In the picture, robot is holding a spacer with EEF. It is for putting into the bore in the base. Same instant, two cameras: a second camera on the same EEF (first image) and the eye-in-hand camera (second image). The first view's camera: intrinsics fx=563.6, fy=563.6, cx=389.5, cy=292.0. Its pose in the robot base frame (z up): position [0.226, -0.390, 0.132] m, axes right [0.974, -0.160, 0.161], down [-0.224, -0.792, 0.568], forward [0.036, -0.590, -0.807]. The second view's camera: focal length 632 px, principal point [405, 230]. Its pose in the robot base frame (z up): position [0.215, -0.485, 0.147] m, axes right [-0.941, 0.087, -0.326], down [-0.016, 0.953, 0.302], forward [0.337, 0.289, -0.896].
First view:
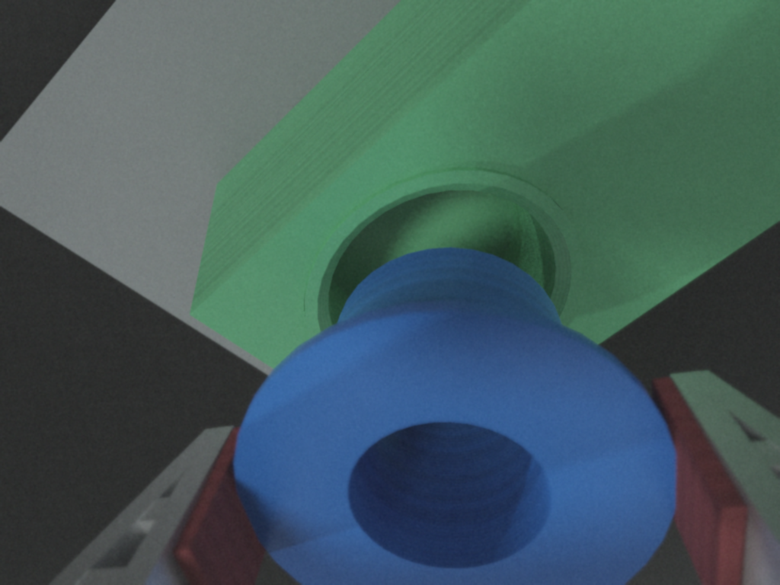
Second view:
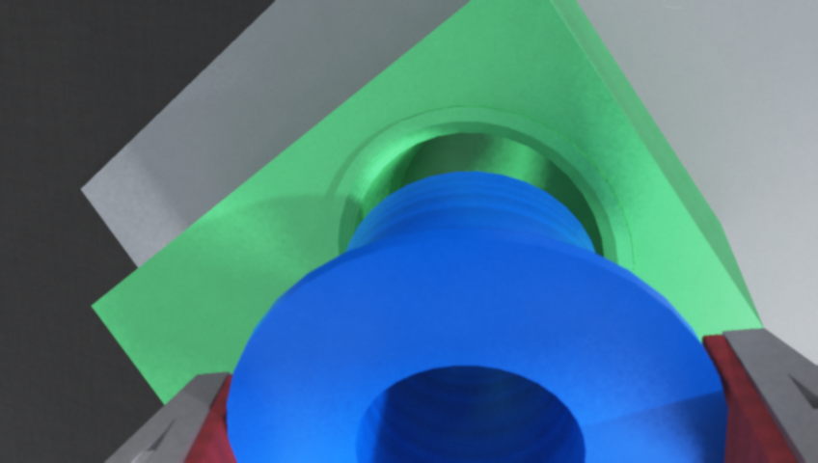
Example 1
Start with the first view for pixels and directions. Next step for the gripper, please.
Swing the spacer's rear end 11° right and 12° to the far side, pivoting on its leading end. Move the spacer 0.29 cm right. Then guide it straight in.
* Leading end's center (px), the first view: [447, 352]
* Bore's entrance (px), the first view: [447, 303]
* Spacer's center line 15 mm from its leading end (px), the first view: [447, 414]
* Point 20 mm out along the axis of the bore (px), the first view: [480, 384]
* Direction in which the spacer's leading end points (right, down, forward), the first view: [0.09, -0.46, 0.88]
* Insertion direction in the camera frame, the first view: [-0.16, -0.57, 0.81]
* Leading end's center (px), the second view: [468, 290]
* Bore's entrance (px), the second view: [468, 264]
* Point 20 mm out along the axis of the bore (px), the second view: [431, 318]
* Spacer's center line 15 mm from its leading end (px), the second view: [468, 359]
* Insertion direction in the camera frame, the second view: [0.33, -0.30, 0.90]
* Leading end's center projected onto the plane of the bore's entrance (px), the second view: [485, 261]
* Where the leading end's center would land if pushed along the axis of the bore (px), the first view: [431, 309]

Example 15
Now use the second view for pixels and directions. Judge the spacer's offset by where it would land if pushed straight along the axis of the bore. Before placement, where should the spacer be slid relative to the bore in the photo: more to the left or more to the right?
It should be slid more to the left.

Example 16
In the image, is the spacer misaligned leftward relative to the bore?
No
